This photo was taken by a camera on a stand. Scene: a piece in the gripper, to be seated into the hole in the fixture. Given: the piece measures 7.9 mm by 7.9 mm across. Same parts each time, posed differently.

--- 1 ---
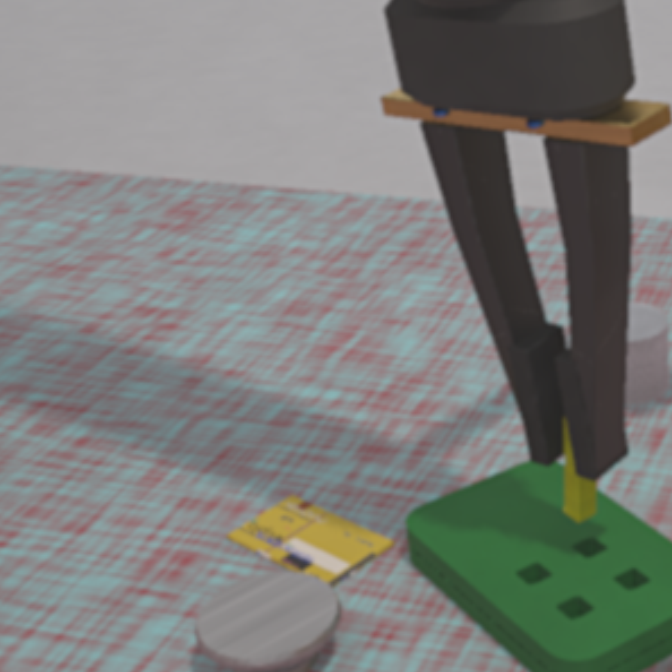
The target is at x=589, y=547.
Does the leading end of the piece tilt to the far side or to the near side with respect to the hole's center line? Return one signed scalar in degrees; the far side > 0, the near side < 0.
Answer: 5

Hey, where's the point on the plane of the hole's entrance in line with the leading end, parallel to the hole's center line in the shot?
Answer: x=581, y=534

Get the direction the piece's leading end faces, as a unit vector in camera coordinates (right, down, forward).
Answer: [-0.02, 0.84, 0.54]

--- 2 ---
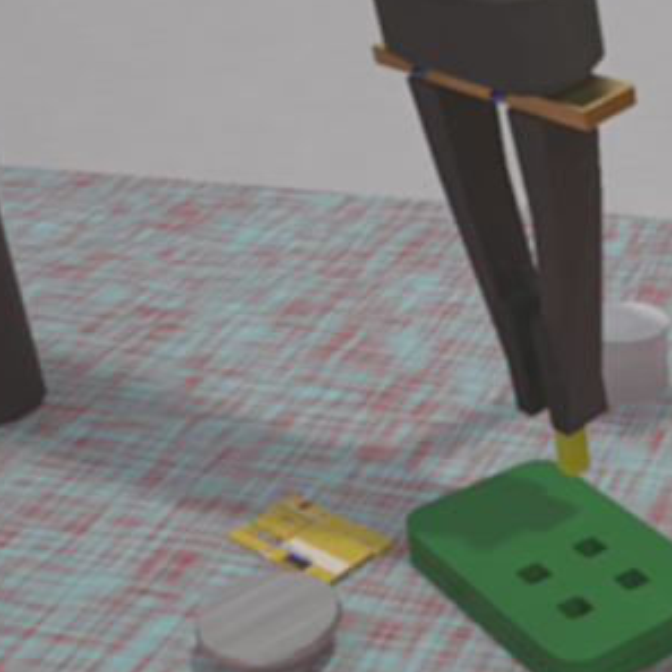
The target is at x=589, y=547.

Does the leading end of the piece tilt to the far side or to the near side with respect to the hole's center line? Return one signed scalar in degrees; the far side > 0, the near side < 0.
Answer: 3

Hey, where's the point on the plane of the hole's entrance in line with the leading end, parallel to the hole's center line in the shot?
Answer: x=576, y=519

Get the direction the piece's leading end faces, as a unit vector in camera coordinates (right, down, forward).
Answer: [0.08, 0.86, 0.51]

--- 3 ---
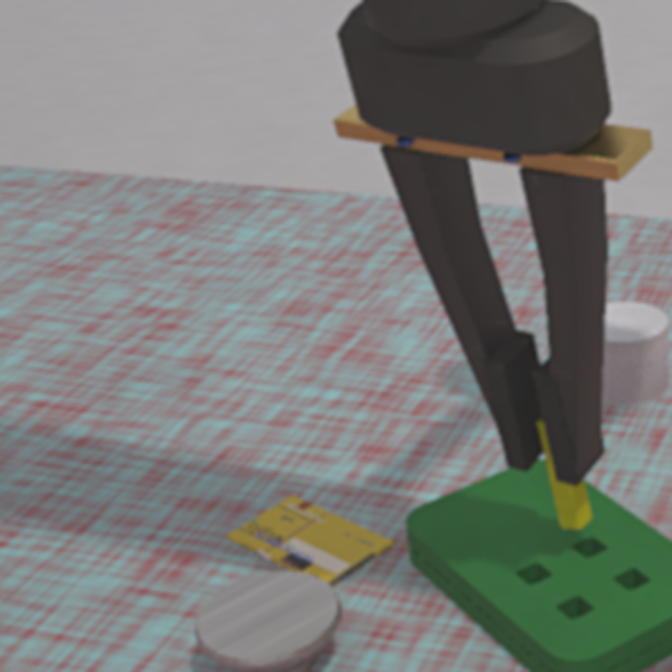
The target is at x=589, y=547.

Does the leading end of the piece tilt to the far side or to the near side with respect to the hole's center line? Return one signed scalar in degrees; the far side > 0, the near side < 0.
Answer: -7

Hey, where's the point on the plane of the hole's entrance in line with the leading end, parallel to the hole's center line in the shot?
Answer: x=577, y=545

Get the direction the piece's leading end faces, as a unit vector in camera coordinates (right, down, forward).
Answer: [0.18, 0.92, 0.36]

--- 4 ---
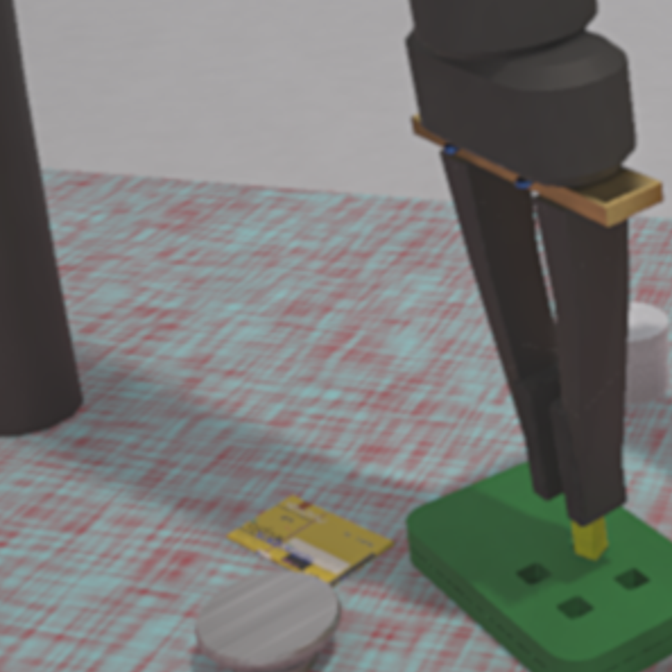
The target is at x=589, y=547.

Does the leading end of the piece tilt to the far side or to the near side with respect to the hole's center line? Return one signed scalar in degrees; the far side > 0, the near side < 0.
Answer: 8

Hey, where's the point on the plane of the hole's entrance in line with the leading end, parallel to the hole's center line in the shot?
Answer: x=591, y=555

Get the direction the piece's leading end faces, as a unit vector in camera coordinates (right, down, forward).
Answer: [0.09, 0.81, 0.58]

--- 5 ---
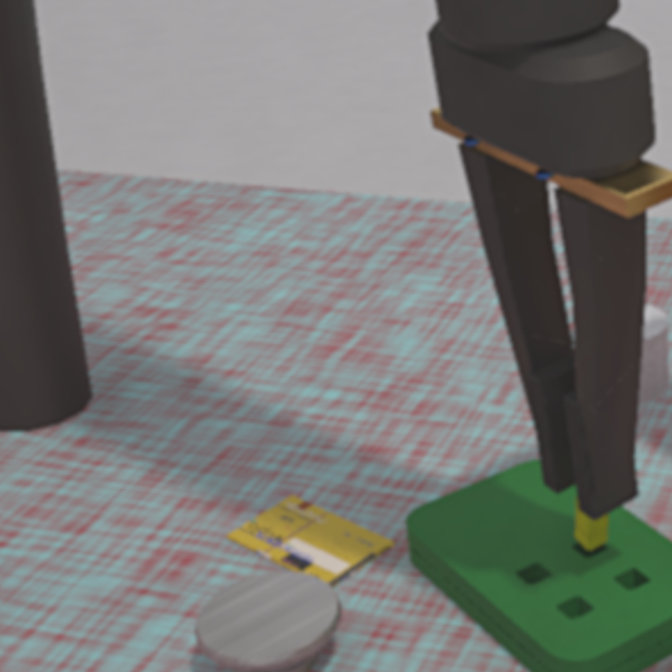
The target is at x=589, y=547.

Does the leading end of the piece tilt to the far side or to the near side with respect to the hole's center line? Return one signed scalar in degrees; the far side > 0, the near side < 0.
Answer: 11

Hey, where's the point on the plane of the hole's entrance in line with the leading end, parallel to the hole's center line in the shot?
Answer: x=591, y=544

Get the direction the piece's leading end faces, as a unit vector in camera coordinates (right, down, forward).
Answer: [-0.04, 0.78, 0.62]

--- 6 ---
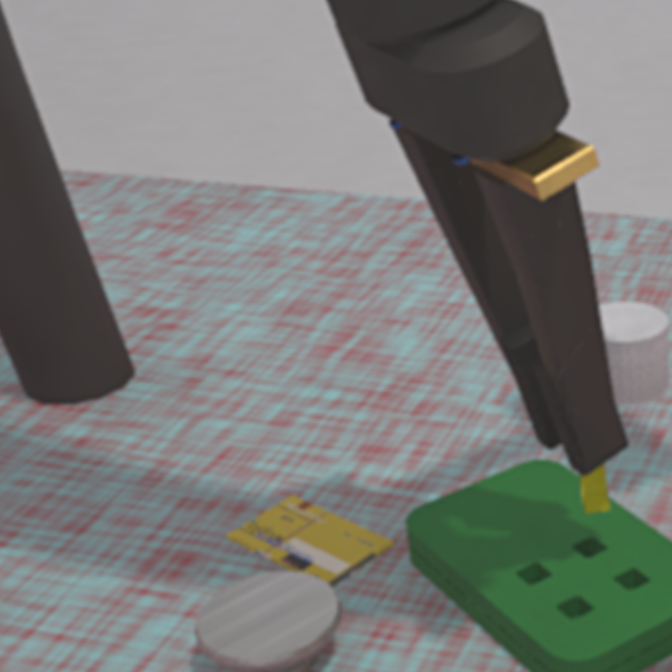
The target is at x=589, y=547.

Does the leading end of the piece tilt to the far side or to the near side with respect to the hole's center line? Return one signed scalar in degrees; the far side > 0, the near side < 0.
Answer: -1

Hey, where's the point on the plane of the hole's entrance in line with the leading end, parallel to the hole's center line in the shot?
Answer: x=597, y=545

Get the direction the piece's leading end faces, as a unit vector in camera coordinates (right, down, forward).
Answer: [0.09, 0.89, 0.45]

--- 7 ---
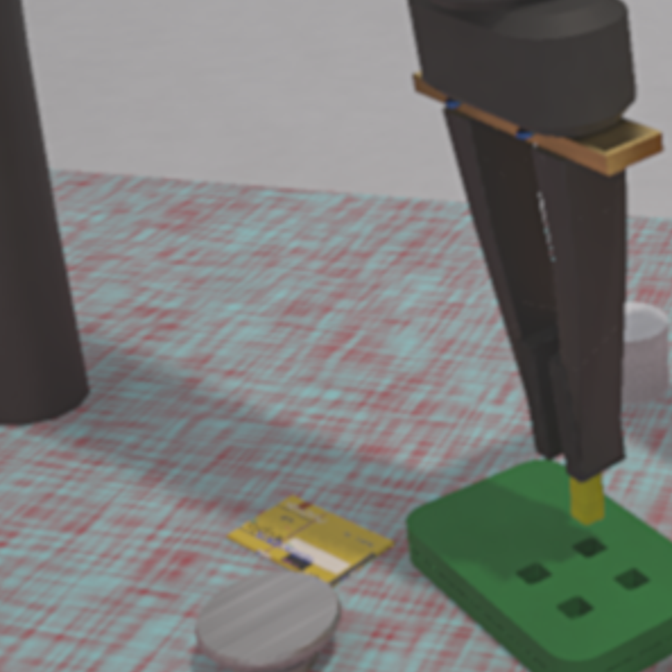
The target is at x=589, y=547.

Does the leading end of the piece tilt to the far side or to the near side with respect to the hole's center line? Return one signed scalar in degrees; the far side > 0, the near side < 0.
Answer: 0

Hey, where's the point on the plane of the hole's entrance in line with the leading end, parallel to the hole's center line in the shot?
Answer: x=589, y=547

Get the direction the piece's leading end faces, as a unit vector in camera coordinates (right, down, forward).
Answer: [0.03, 0.88, 0.46]

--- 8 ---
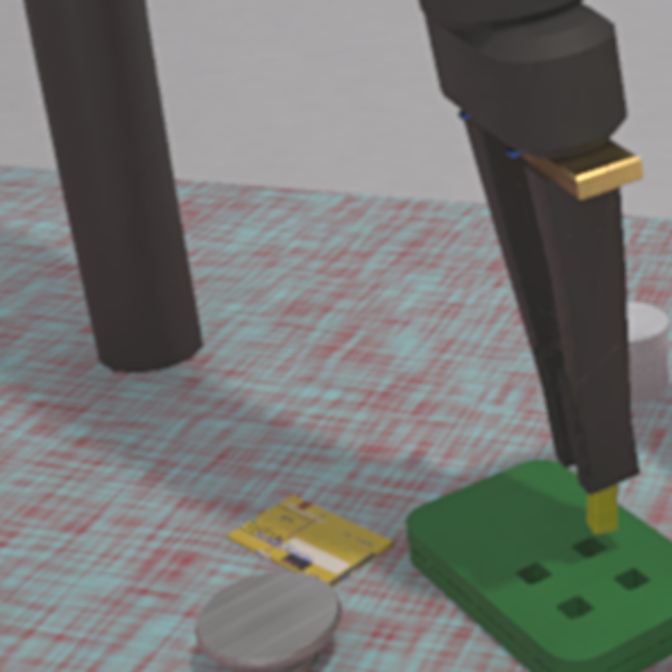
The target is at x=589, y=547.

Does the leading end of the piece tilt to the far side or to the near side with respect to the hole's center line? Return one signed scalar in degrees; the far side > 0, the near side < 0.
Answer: 1

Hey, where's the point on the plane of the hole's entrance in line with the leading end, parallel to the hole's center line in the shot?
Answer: x=603, y=546

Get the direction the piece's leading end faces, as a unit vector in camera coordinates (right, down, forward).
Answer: [-0.01, 0.88, 0.48]
